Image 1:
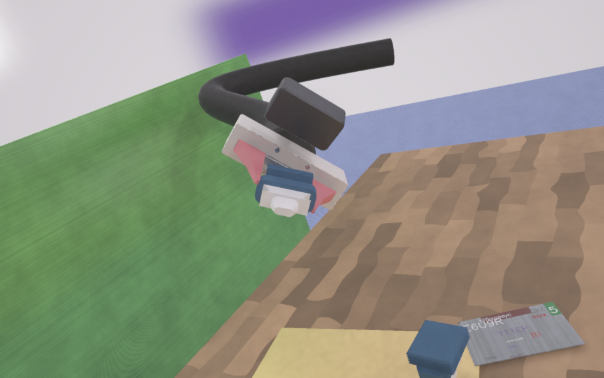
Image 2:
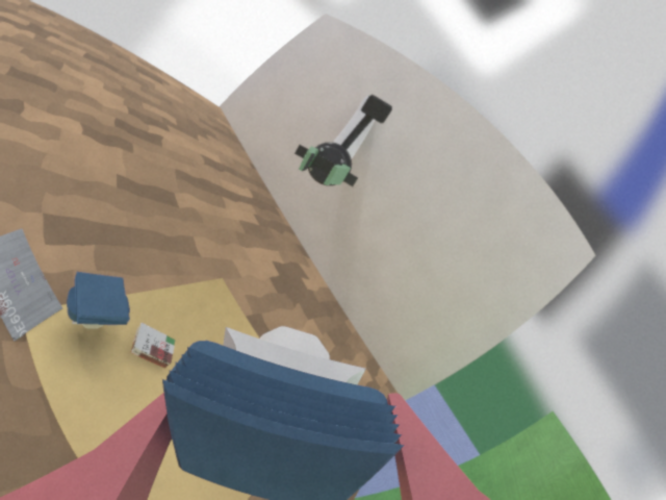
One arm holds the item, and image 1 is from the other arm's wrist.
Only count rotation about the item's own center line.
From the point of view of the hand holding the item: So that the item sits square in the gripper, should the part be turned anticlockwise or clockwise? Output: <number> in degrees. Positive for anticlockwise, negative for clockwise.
+18
